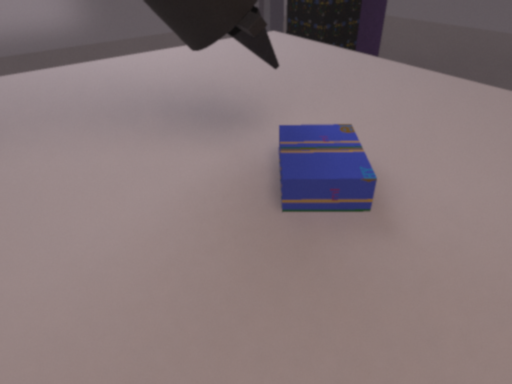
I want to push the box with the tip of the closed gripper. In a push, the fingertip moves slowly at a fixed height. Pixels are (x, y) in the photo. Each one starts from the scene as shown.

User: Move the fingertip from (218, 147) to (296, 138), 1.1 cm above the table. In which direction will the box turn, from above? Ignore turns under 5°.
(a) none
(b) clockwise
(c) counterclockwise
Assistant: b

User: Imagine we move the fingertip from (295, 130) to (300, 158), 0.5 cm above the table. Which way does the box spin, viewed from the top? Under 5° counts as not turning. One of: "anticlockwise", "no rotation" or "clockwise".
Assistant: anticlockwise

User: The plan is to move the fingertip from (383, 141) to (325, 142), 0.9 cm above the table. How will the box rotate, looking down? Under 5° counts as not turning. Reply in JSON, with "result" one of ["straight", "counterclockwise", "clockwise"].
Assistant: {"result": "counterclockwise"}

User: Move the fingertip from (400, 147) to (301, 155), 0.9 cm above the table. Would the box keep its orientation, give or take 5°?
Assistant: No

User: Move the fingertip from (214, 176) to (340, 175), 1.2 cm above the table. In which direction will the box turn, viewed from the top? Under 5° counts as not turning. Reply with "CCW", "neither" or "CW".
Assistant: CCW

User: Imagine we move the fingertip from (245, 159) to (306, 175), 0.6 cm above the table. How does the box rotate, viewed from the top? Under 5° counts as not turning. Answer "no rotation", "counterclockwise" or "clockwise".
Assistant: counterclockwise

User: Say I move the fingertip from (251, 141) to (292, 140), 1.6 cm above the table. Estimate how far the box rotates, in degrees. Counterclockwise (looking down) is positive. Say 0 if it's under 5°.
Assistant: -11

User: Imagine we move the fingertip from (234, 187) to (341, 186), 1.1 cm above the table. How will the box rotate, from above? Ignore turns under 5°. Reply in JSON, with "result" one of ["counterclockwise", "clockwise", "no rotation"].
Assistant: {"result": "counterclockwise"}
